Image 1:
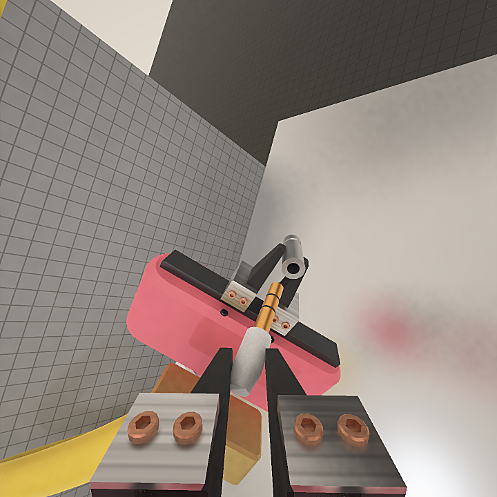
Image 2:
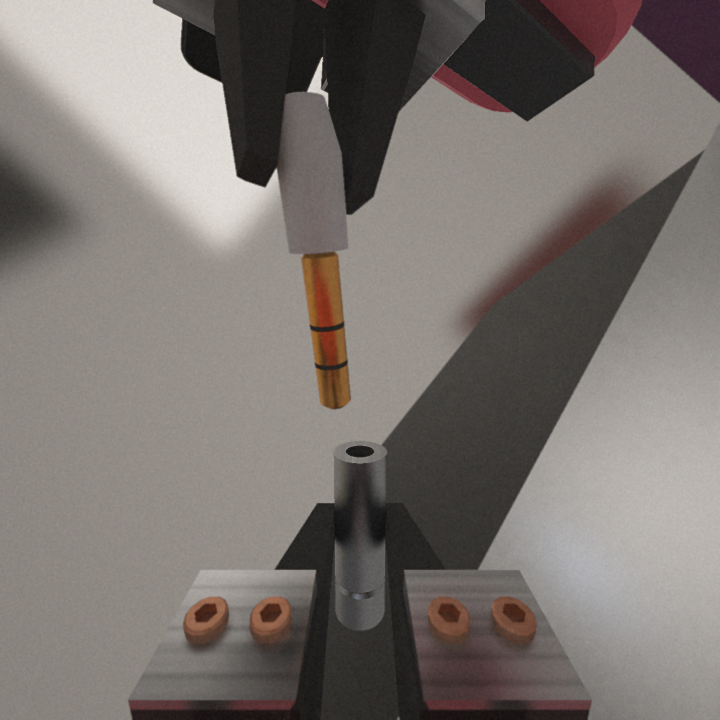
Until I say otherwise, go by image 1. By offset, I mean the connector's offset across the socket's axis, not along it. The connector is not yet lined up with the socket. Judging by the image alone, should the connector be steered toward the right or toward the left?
Toward the right
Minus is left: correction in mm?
7.8 mm
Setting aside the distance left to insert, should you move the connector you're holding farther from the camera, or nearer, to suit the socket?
Nearer
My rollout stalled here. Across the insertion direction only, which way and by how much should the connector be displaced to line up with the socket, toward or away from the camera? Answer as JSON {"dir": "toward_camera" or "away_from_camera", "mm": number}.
{"dir": "toward_camera", "mm": 3.2}
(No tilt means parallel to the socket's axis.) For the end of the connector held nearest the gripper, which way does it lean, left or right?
left
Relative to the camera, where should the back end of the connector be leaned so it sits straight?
Toward the camera
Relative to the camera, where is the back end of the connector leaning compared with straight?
Away from the camera
